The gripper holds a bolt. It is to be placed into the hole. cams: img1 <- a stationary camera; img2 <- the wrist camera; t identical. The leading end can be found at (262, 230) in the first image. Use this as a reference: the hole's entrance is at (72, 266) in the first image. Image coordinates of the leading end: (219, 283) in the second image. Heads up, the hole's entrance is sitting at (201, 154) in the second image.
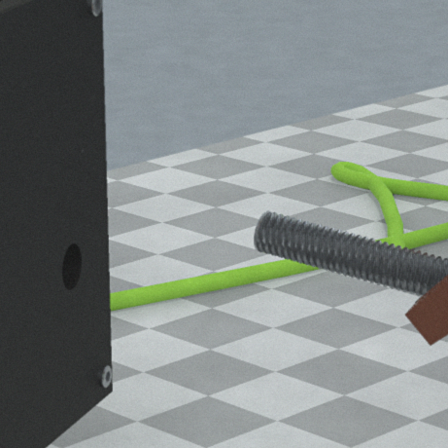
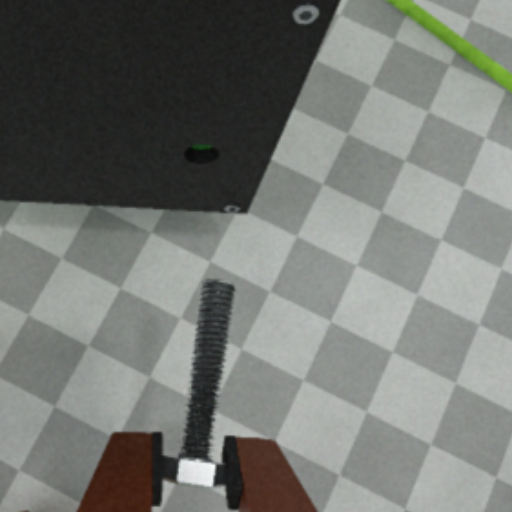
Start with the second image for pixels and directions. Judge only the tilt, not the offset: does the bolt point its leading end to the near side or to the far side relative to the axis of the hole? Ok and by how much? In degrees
7 degrees to the near side

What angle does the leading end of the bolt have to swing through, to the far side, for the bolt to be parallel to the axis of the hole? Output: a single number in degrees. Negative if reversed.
7

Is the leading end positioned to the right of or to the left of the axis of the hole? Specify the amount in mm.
5 mm right

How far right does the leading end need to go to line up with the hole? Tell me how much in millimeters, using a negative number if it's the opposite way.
-5

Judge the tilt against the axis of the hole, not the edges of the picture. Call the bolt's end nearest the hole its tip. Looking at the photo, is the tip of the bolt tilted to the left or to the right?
To the right.

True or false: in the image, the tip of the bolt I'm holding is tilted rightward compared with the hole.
True

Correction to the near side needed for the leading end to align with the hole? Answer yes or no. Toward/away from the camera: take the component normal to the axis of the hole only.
no

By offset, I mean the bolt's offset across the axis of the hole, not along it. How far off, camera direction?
9 mm too close to the camera.
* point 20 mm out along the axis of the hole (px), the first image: (169, 277)
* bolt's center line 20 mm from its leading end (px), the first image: (362, 258)
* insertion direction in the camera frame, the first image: [-0.93, -0.10, 0.36]
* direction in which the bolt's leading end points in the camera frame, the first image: [-0.88, -0.25, 0.40]
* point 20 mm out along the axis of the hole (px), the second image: (199, 228)
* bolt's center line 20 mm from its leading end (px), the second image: (206, 372)
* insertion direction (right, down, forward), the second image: [0.04, -0.97, 0.22]
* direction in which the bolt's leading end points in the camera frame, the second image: [0.15, -0.98, 0.10]
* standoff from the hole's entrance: 37 mm
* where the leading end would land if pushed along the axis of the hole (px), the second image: (222, 133)
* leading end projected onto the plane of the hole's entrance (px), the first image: (78, 212)

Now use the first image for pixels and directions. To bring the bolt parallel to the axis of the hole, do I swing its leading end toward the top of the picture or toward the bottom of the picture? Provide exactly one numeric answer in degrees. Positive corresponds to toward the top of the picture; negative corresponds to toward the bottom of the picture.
-9

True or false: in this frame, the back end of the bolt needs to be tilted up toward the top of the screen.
True
